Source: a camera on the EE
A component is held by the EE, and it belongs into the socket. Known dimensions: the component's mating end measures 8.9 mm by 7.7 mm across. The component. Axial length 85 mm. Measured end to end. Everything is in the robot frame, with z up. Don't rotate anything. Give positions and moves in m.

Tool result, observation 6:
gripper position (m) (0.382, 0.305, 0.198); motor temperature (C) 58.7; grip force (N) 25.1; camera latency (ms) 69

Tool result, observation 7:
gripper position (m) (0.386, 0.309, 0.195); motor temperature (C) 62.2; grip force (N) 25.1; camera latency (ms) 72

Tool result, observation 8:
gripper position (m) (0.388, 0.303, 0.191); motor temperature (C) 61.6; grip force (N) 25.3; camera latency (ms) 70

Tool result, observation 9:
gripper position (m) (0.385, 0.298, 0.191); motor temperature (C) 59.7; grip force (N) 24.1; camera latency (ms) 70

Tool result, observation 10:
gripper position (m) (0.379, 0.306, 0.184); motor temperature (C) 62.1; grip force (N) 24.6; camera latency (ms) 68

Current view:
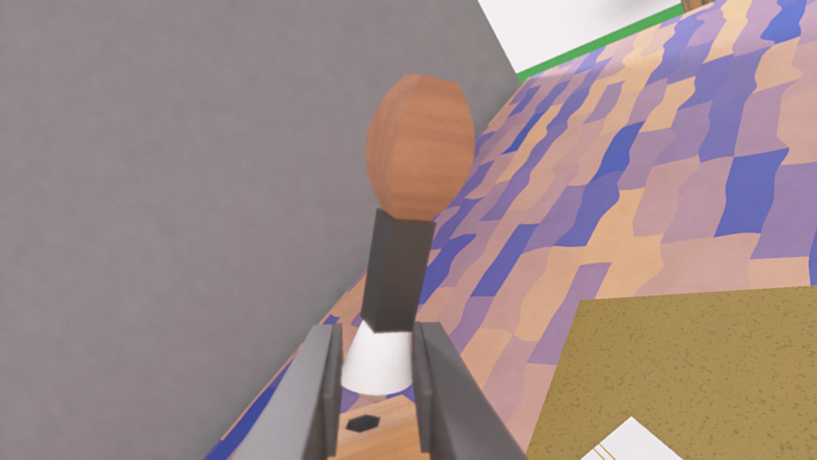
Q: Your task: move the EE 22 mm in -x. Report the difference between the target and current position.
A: (-0.022, 0.000, 0.000)
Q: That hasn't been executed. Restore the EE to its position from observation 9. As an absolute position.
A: (0.385, 0.298, 0.191)
